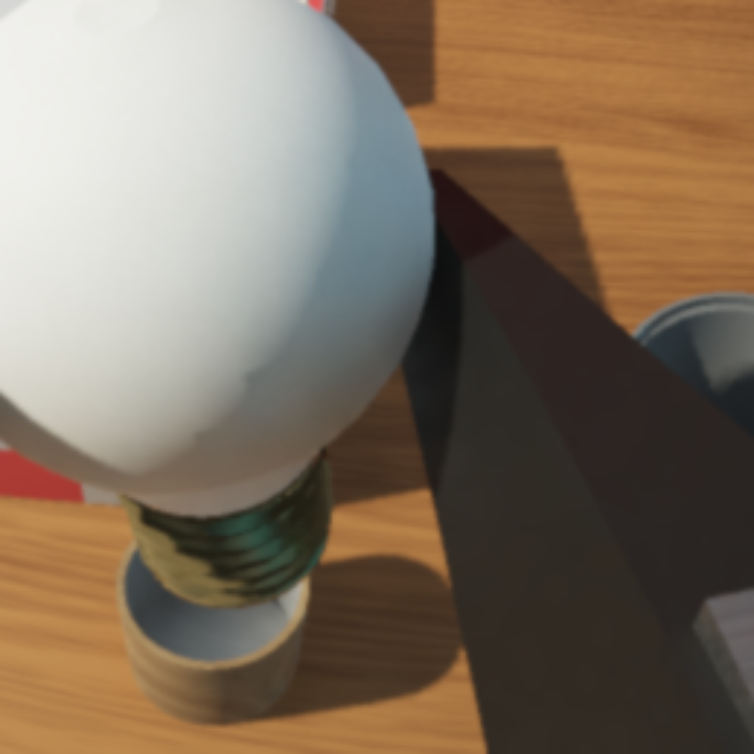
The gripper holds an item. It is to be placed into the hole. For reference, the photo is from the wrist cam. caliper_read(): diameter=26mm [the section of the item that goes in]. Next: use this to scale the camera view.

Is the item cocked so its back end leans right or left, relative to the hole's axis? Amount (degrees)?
Left, 6.7 degrees

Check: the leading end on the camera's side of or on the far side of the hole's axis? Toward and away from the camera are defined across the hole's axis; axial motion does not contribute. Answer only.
Camera's side

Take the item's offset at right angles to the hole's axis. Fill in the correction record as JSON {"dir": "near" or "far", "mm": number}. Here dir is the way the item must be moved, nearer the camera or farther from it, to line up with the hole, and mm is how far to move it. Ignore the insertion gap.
{"dir": "far", "mm": 4.9}
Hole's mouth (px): (212, 583)
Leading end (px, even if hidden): (235, 526)
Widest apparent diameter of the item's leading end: 180 px
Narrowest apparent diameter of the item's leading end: 150 px
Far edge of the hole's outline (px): (212, 509)
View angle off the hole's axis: 26.1 degrees
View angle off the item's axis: 29.7 degrees
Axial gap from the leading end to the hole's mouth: 27.3 mm
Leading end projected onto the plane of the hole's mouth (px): (234, 610)
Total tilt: 6.7 degrees
